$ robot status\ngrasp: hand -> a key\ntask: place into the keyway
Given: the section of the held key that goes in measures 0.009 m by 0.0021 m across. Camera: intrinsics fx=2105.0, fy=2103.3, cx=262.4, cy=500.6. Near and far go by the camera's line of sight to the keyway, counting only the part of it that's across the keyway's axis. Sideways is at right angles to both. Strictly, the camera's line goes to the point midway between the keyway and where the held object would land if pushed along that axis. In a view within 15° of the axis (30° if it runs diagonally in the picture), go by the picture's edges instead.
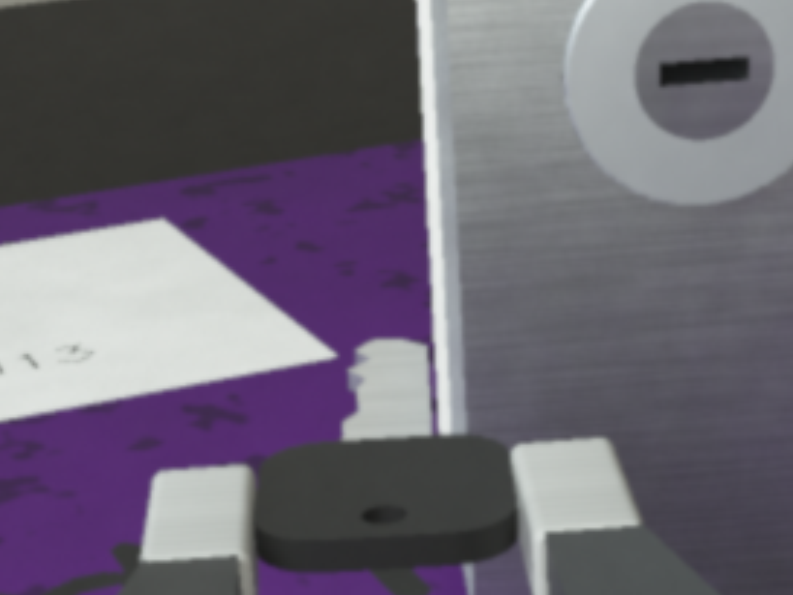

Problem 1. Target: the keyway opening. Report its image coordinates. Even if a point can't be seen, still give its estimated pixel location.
[704, 71]

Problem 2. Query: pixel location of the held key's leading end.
[384, 348]

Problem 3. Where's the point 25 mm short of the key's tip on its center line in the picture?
[385, 432]

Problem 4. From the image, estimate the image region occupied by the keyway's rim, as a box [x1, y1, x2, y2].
[659, 55, 748, 86]

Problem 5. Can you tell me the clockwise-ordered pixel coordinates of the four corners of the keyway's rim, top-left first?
[659, 62], [748, 55], [748, 79], [659, 86]

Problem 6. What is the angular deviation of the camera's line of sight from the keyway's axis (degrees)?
15.6

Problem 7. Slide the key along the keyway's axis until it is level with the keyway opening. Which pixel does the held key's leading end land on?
[380, 316]

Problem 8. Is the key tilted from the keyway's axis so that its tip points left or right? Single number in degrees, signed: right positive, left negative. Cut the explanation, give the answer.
+2.2

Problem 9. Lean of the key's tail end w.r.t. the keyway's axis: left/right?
Left

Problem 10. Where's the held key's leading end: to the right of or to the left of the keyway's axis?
Left

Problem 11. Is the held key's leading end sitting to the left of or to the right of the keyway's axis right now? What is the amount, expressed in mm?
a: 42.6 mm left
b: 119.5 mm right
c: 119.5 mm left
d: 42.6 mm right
a

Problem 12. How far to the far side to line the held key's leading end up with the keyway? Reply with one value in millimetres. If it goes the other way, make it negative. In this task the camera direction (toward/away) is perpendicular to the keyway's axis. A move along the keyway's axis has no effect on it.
-10.4

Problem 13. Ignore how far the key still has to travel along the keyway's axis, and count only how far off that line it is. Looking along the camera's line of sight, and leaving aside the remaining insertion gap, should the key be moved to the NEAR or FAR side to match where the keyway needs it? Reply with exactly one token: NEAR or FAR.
NEAR
